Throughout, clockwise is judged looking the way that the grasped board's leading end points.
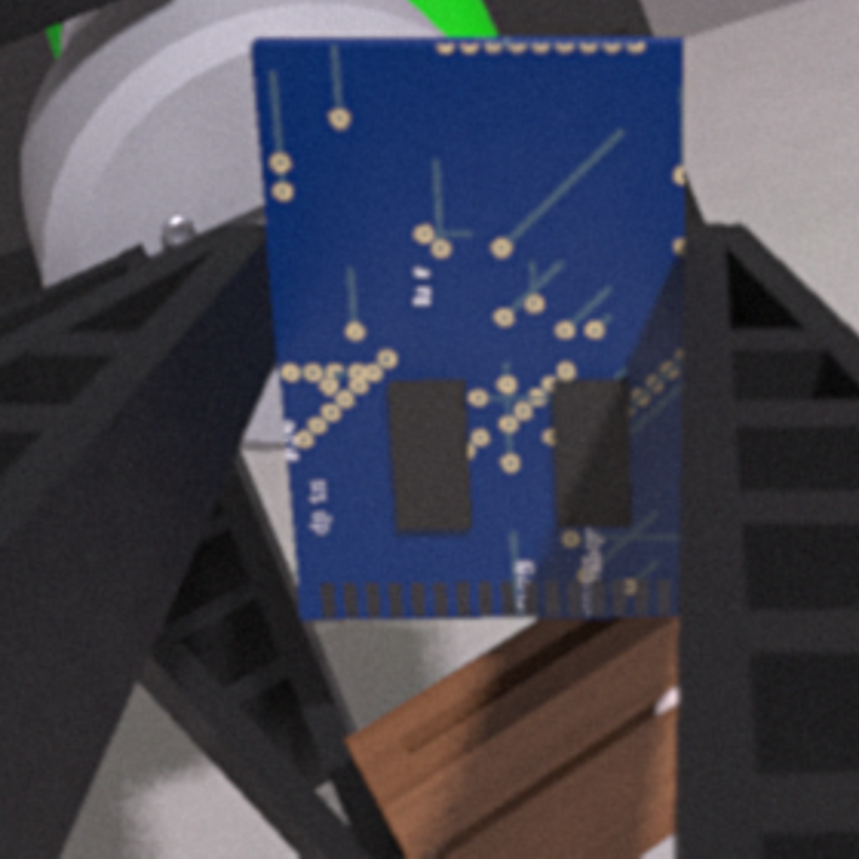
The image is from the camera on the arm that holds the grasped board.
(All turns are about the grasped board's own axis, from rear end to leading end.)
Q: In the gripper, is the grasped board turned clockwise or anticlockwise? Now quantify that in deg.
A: 0°
